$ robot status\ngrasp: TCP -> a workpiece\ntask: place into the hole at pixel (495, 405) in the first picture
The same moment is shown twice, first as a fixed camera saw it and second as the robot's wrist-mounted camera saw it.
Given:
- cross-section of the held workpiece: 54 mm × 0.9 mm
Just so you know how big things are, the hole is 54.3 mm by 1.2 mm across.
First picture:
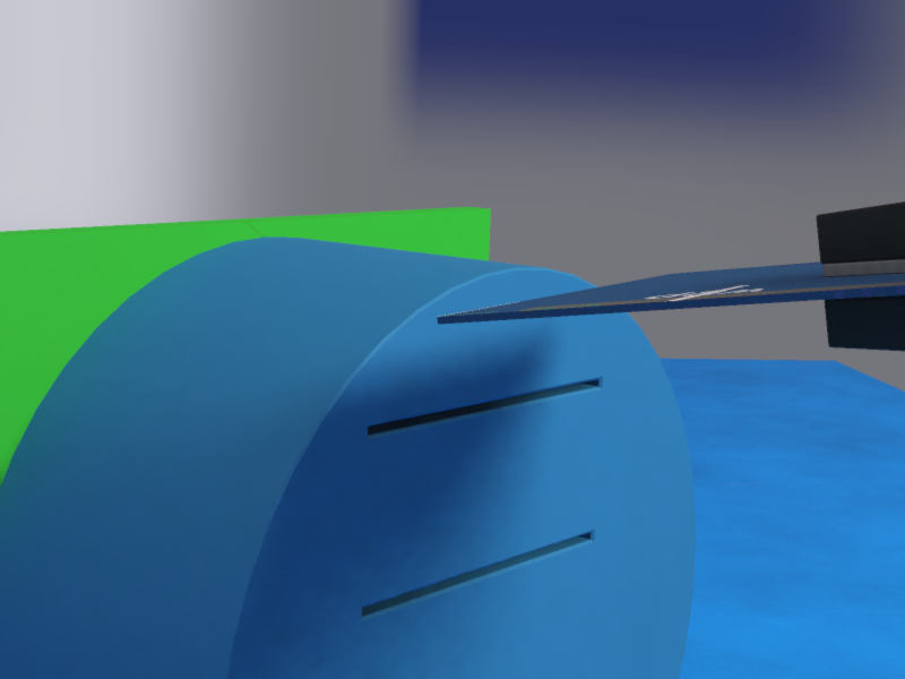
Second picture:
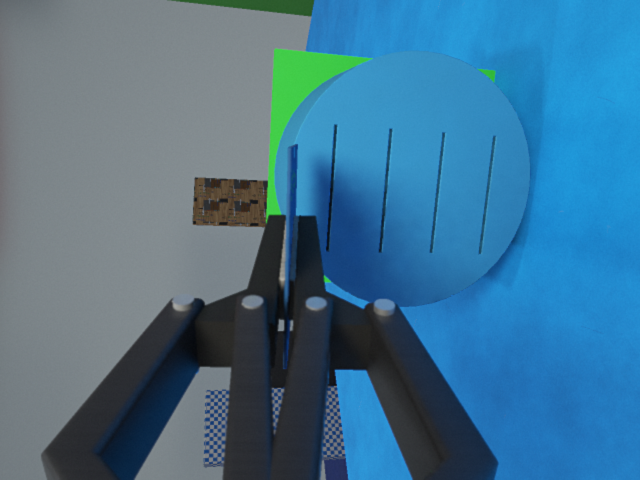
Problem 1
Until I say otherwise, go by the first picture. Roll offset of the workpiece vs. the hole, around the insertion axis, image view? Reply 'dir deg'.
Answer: ccw 1.8

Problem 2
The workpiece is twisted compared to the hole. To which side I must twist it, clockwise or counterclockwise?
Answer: Clockwise

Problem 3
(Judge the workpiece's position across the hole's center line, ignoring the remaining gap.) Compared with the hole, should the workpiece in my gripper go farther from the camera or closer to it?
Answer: It should go farther from the camera.

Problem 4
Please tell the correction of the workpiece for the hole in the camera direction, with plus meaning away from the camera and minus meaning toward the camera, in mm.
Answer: +11.8 mm

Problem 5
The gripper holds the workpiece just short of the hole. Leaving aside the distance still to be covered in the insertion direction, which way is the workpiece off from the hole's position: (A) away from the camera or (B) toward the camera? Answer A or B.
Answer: B

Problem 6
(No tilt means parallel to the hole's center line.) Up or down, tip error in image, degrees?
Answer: Down 9.6°

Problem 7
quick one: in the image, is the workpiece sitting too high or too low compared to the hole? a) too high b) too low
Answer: a

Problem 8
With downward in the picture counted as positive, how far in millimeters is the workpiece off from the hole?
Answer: -16.1 mm

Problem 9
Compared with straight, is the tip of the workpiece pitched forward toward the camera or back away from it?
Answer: The tip is pitched back away from the camera.
